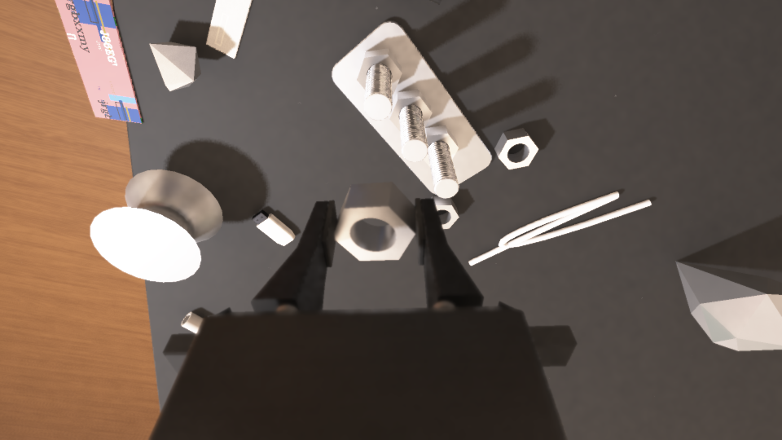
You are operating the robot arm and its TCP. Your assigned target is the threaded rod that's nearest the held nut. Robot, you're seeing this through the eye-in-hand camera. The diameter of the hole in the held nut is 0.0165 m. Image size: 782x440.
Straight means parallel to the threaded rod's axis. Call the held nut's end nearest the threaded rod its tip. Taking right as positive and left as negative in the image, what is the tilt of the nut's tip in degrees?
6°

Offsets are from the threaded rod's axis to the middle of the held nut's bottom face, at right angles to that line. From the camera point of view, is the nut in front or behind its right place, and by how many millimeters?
Behind, 4.5 mm

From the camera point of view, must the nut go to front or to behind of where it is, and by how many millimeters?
To front, 4.5 mm

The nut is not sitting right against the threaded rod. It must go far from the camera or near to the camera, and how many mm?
Near to the camera, by 4.5 mm.

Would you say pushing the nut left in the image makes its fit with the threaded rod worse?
No

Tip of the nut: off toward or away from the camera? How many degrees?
Toward, 4°

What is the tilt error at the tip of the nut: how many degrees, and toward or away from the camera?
4° toward the camera
